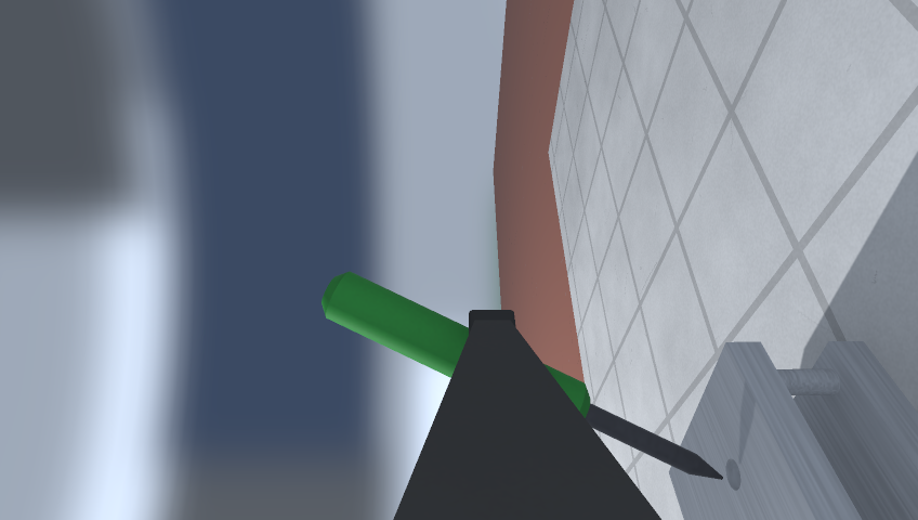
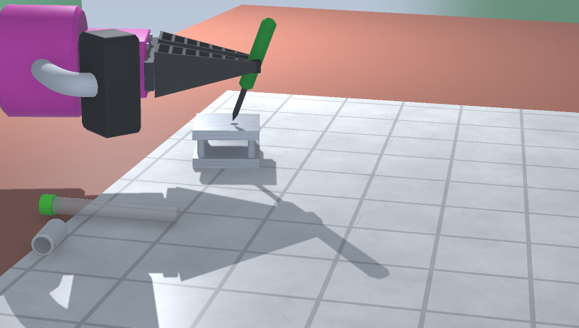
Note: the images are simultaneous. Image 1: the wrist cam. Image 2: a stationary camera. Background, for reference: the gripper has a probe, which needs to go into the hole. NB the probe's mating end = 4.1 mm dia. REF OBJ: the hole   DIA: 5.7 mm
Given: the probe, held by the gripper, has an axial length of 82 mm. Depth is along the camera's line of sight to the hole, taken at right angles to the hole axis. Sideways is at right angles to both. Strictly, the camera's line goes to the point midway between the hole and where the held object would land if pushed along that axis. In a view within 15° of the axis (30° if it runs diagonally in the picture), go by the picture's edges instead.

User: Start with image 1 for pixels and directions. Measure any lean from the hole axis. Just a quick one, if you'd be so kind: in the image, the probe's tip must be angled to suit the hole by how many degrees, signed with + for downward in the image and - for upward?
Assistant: -24.7°
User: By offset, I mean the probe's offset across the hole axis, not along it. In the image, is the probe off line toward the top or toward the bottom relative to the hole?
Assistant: Toward the bottom
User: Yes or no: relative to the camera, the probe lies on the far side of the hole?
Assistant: No
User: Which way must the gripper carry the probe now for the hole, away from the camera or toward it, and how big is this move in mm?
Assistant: Away from the camera, 1.0 mm.
